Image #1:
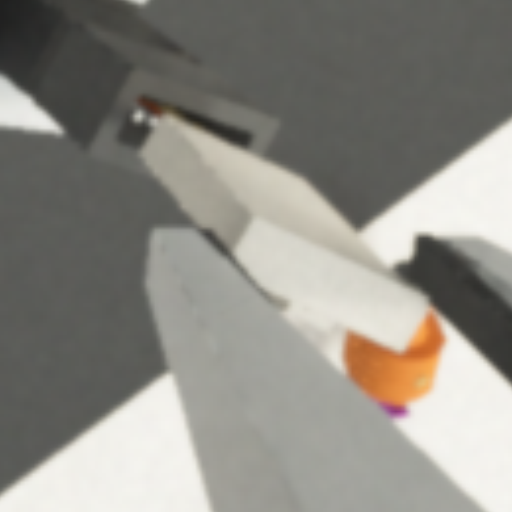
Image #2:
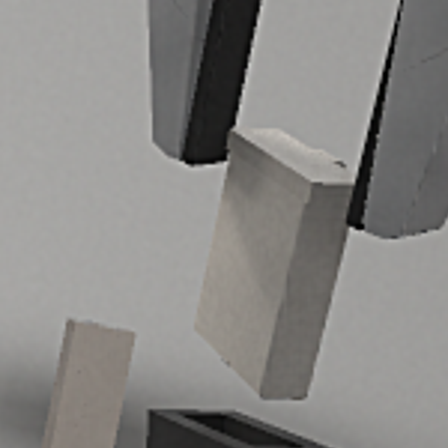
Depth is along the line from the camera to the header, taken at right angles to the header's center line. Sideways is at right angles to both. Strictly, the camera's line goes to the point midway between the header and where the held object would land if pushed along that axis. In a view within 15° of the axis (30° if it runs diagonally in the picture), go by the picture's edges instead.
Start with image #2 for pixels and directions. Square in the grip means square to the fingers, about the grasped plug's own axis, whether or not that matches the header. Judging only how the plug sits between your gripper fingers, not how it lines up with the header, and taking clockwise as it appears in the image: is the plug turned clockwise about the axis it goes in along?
Yes
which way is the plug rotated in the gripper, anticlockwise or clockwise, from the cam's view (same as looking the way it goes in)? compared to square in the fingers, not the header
clockwise
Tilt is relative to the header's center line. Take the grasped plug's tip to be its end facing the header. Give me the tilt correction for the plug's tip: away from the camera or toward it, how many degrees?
Toward the camera, 16.1°
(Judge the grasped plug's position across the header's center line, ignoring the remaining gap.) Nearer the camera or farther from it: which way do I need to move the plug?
Farther from it.
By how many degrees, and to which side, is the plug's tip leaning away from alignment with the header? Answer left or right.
8.5 degrees, left
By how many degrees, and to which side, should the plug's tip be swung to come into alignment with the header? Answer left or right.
8.5 degrees, right
